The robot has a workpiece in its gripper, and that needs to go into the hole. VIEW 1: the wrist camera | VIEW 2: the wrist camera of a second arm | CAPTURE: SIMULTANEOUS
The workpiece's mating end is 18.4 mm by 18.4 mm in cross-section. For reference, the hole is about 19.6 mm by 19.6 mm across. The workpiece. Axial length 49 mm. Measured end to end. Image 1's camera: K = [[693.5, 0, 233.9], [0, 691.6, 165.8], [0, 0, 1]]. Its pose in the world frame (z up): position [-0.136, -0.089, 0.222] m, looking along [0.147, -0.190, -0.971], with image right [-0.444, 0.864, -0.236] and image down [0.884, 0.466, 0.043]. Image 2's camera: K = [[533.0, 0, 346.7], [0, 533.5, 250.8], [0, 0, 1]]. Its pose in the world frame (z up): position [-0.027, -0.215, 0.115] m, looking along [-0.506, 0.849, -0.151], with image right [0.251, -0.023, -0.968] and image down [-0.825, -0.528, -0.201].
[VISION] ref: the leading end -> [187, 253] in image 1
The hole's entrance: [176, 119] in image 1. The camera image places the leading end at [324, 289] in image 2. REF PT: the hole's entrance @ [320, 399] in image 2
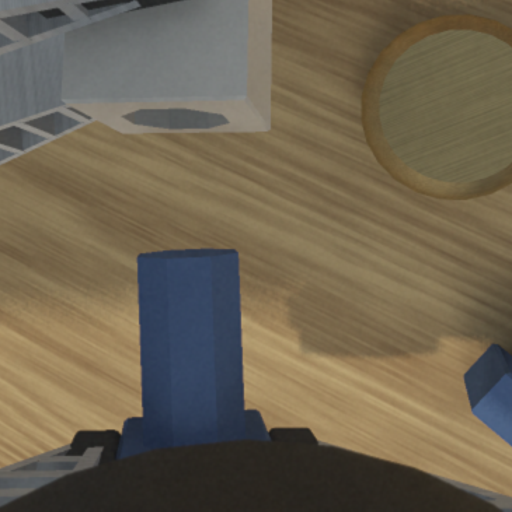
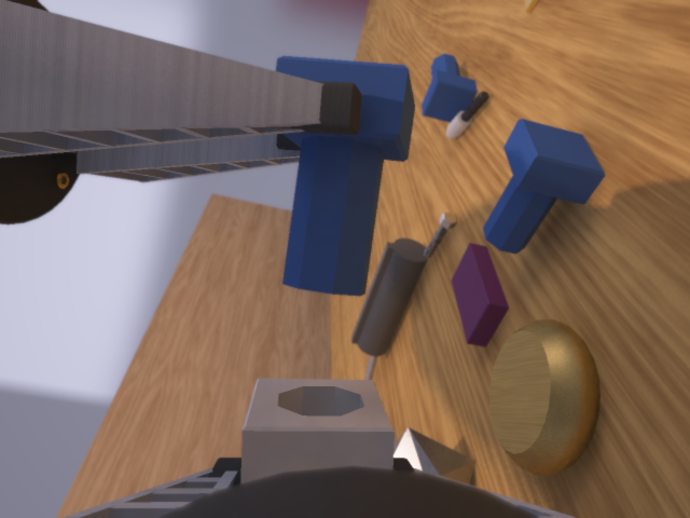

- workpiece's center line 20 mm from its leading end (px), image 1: [191, 360]
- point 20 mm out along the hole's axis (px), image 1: [173, 223]
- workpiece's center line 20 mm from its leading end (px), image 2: [336, 204]
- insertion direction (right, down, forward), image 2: [-0.04, 1.00, 0.07]
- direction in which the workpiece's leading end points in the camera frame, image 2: [-0.14, 0.99, 0.02]
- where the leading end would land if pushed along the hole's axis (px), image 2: [320, 395]
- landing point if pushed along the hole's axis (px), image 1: [191, 119]

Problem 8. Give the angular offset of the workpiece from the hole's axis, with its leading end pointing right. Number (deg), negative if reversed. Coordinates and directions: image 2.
-5.7

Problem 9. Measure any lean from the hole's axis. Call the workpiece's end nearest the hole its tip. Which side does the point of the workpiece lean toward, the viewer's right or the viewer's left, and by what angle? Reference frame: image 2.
The viewer's left, 5.7°

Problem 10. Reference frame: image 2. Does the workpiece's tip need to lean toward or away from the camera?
It needs to lean away from the camera.

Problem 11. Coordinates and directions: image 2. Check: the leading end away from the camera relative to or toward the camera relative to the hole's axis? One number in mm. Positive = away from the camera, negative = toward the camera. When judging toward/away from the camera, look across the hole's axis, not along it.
3.0

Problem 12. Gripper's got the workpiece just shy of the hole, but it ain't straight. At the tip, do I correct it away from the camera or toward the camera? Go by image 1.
Away
